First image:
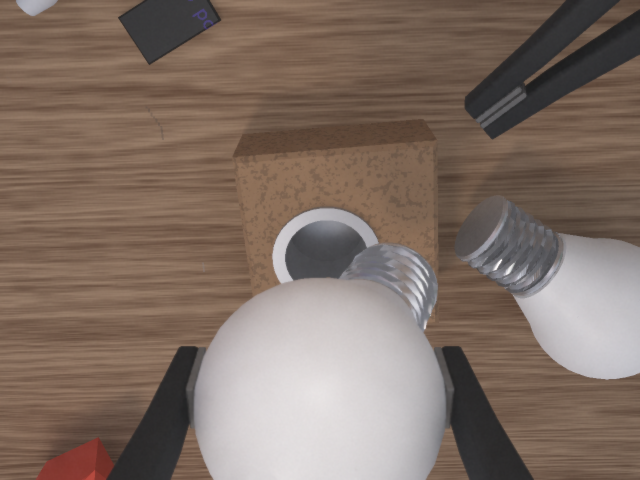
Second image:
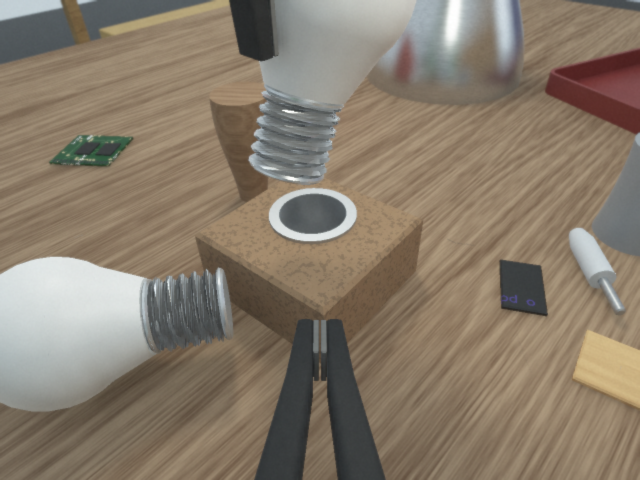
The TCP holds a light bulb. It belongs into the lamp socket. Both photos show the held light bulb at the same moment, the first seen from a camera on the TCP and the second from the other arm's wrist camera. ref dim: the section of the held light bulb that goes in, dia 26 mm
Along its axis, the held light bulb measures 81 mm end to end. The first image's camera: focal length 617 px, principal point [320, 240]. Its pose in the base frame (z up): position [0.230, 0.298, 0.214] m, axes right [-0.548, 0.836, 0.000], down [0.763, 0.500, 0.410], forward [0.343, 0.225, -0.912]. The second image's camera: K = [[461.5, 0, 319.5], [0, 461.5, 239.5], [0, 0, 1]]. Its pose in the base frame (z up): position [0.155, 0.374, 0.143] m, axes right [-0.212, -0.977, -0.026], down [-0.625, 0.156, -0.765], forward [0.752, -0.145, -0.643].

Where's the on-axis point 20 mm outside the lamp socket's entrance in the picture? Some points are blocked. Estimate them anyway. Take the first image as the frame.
[327, 288]
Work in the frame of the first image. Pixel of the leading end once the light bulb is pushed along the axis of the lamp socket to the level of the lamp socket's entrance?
[382, 237]
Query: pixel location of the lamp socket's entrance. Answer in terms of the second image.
[312, 212]
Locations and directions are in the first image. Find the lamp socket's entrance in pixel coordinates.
[326, 258]
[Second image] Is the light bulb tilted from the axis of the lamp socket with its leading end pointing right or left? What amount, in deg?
left, 17°
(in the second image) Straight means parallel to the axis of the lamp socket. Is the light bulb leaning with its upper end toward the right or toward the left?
Its upper end is leaning toward the right.
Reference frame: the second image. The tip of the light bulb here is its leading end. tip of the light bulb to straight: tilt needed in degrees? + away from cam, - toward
+13°
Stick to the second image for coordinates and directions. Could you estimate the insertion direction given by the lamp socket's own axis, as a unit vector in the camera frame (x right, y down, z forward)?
[0.03, 0.77, 0.64]
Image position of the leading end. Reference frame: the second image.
[286, 170]
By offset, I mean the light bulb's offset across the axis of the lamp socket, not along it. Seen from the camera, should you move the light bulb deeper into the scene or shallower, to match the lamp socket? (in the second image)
Deeper
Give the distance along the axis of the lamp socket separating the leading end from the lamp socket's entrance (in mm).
31.1 mm
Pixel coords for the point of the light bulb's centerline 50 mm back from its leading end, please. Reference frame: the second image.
[324, 6]
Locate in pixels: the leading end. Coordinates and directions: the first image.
[393, 283]
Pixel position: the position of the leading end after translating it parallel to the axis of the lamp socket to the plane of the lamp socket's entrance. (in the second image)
[292, 242]
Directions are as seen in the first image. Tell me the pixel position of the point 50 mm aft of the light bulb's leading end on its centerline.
[330, 384]
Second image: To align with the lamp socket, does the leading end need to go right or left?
right
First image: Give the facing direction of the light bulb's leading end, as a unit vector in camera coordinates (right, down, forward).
[0.36, -0.36, 0.86]
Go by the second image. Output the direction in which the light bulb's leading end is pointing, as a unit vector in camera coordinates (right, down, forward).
[-0.25, 0.87, 0.42]
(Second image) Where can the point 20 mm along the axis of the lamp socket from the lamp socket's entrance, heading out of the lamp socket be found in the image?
[310, 170]
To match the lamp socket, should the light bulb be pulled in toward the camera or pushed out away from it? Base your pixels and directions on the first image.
Pushed out
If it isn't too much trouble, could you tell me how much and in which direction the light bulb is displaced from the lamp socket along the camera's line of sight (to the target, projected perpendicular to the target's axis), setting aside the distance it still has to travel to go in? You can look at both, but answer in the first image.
5.1 mm toward the camera
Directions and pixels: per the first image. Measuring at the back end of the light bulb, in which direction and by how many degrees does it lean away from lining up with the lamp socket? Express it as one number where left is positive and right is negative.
+21°
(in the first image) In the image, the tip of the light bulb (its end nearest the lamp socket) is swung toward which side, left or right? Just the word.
right
